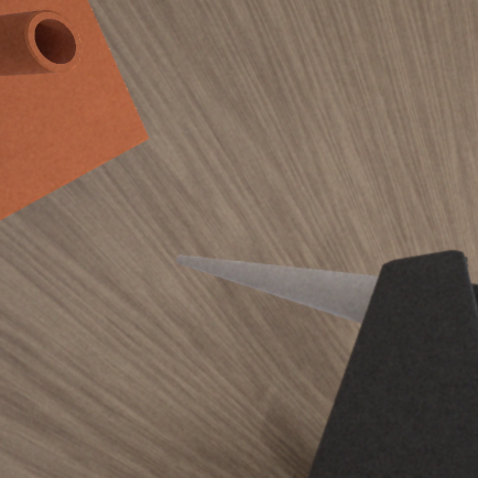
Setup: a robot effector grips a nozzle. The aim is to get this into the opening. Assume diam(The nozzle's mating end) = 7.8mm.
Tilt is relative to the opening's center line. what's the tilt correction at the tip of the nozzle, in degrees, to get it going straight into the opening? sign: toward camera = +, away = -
+4°

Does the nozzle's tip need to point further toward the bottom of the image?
Yes

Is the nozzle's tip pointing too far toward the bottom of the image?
No

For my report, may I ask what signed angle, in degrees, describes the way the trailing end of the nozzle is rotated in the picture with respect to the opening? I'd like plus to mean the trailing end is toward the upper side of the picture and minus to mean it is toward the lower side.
-3°

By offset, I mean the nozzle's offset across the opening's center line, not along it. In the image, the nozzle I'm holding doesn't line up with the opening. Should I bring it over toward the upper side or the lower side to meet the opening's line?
upper

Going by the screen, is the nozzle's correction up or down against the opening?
The correction is up on the screen.
